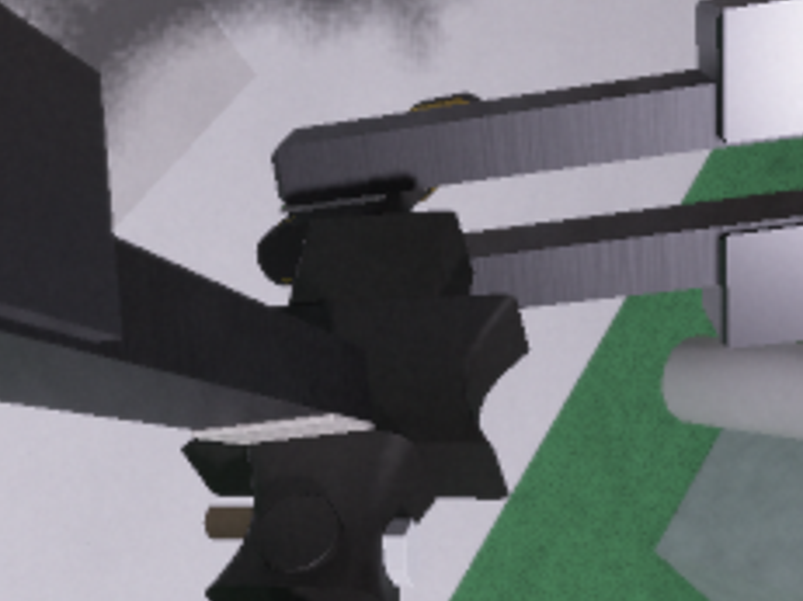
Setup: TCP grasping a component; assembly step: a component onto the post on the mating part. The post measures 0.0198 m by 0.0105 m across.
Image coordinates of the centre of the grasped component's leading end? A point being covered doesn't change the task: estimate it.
[392, 247]
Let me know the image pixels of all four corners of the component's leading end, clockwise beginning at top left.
[308, 218], [455, 207], [475, 275], [336, 283]
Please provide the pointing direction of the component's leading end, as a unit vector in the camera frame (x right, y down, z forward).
[0.18, -0.86, 0.48]
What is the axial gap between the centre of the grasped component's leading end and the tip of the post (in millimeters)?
4.1 mm
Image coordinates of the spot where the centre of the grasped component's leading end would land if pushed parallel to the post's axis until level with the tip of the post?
[398, 240]
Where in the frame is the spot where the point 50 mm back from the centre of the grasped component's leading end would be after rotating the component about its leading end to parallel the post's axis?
[295, 360]
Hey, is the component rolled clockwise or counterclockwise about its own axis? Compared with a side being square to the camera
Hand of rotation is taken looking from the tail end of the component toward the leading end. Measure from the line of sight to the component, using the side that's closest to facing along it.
counterclockwise
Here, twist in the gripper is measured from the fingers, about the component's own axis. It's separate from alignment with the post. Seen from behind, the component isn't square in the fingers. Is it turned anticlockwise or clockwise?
clockwise
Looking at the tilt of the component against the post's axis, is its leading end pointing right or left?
left
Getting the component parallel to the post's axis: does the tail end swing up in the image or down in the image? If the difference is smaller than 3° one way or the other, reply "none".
up
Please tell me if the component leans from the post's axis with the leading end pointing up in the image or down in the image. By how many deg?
up, 30°
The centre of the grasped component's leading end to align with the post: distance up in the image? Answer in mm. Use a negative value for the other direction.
-3.6
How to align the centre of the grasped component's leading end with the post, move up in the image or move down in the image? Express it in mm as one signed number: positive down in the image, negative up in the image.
3.6
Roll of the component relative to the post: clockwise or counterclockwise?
clockwise
